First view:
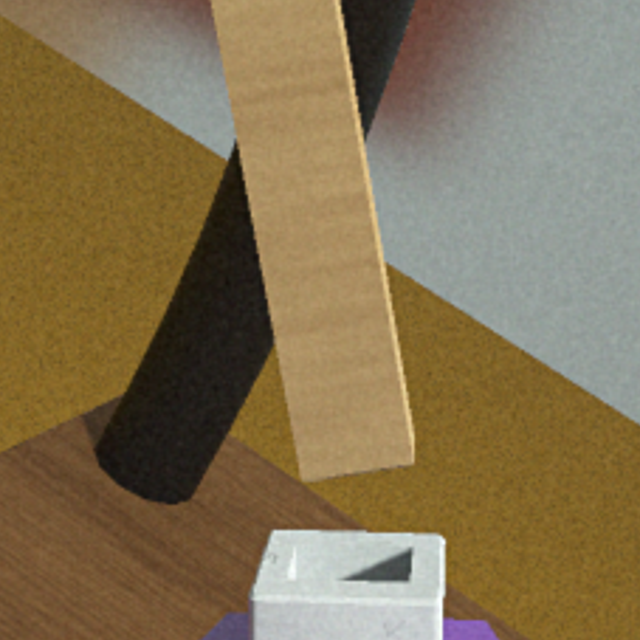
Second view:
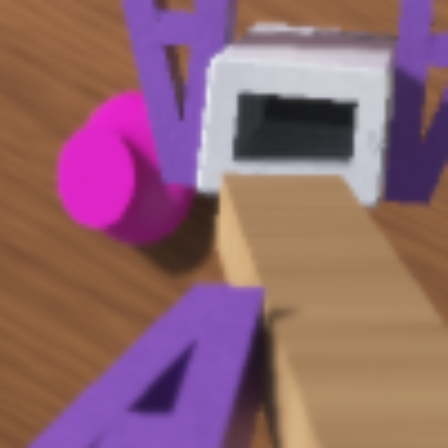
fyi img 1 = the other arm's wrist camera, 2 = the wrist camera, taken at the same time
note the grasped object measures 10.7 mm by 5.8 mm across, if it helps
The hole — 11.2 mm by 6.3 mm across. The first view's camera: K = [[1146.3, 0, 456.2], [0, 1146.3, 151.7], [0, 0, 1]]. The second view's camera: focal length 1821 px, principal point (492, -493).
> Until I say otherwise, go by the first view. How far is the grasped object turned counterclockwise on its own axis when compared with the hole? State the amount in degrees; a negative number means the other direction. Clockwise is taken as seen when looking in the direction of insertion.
2
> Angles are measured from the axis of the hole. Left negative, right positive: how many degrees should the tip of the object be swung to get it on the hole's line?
-11°
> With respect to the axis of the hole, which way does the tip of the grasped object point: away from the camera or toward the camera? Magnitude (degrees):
toward, 1°
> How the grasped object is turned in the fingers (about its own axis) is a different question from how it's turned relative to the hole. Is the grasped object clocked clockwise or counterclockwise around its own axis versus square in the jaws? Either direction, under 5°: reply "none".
none
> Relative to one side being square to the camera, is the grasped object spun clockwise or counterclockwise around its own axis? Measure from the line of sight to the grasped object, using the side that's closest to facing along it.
clockwise
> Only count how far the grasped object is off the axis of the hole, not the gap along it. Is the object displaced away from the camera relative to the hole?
Yes
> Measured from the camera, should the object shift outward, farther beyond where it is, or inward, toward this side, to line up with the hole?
Inward
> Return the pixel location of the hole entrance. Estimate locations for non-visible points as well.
(351, 562)
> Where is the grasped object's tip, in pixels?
(360, 463)
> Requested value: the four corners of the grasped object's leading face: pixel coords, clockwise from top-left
(312, 460), (411, 444), (410, 466), (307, 482)
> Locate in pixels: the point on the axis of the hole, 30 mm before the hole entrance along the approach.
(356, 249)
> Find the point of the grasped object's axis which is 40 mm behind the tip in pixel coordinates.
(286, 53)
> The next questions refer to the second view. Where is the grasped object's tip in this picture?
(279, 207)
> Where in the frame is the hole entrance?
(294, 131)
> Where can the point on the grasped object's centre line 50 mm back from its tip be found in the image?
(355, 368)
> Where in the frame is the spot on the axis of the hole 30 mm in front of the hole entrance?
(262, 185)
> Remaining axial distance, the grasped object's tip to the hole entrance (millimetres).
7 mm
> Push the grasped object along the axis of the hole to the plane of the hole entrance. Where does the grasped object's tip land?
(286, 193)
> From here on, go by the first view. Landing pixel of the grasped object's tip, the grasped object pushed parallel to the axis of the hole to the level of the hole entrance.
(359, 533)
